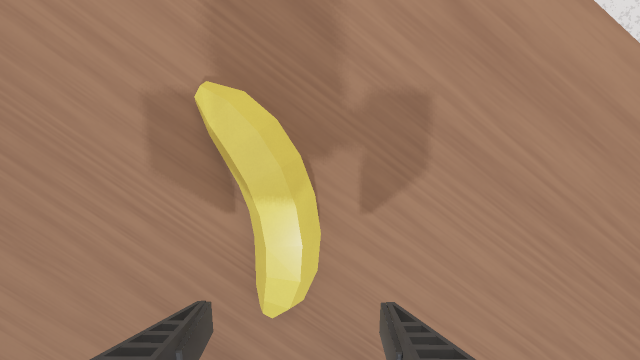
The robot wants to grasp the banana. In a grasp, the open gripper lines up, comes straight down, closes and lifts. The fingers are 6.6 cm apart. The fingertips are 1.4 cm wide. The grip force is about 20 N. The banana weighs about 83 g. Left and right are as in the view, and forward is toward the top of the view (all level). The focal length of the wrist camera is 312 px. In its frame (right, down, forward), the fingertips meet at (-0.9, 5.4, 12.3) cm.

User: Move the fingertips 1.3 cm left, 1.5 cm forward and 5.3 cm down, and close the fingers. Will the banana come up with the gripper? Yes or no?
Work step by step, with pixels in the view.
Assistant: Open fingertips: (220, 231) and (340, 231)
Their height above the table: 1.0 cm
Way in: clear.
The fingers overlap it by 2.1 cm from their tips.
Width at the pads: 3.6 cm
Once gripped, the pads press on it head-on.
Weight: about 83 g
Center of mass: (271, 204), 1.8 cm horizontally from the middle of where it's gripped
The pads can hold that.
Answer: Yes

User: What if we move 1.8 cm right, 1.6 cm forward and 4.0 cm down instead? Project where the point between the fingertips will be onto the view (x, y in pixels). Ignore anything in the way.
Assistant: (338, 239)
